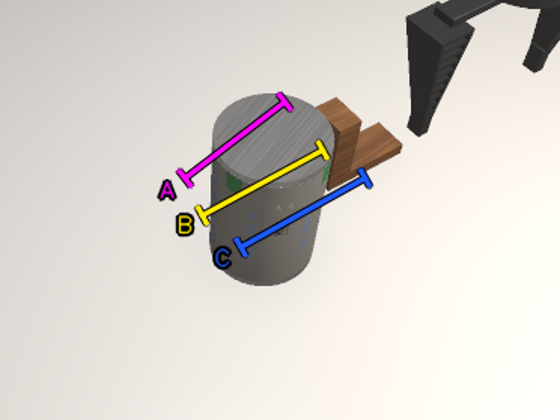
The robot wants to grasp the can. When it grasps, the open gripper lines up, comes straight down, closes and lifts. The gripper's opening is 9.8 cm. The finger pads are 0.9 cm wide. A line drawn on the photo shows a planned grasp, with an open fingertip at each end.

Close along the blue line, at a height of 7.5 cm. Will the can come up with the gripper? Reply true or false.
false
